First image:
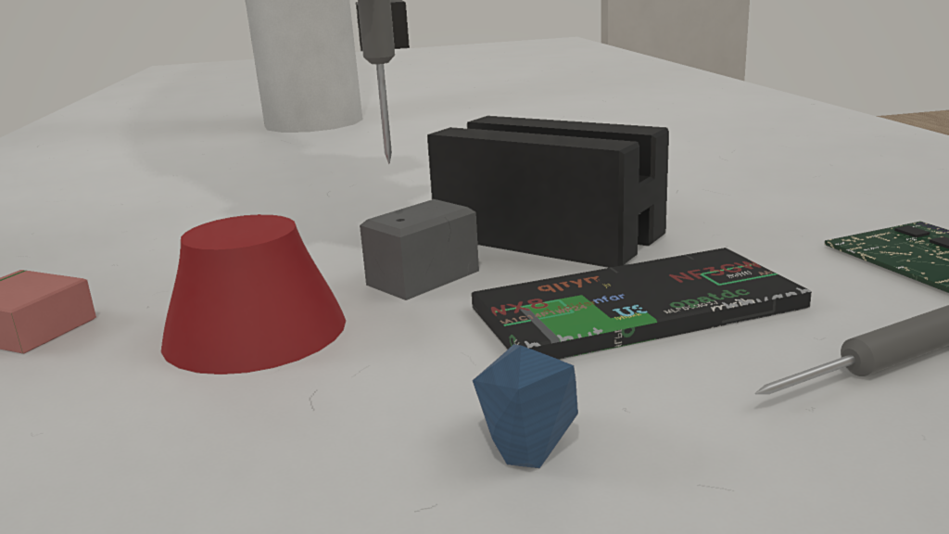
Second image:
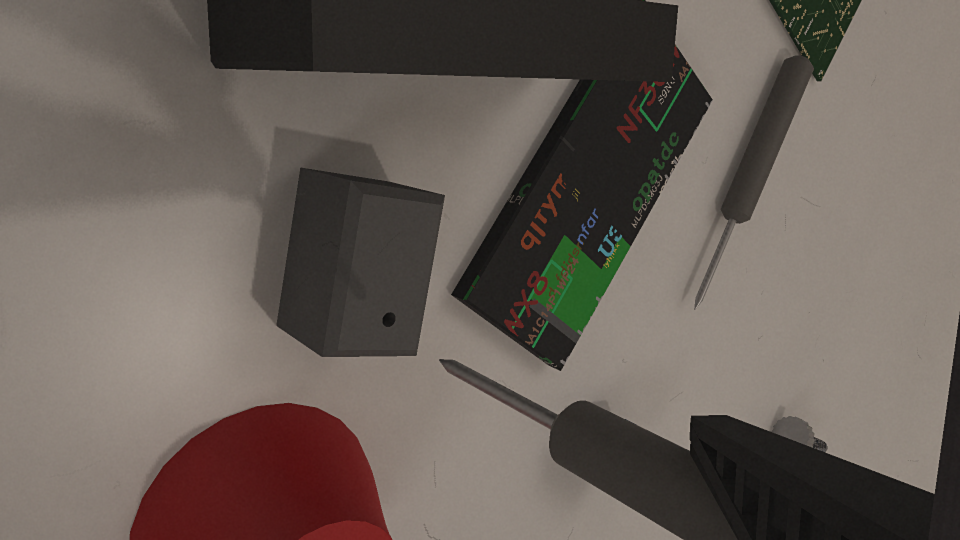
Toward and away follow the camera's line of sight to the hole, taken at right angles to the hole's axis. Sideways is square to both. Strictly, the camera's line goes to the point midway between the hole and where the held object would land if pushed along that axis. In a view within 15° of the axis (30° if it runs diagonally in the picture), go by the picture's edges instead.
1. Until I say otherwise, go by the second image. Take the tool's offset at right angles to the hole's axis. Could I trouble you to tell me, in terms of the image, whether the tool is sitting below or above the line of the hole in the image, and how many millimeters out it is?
Below, 2.1 mm
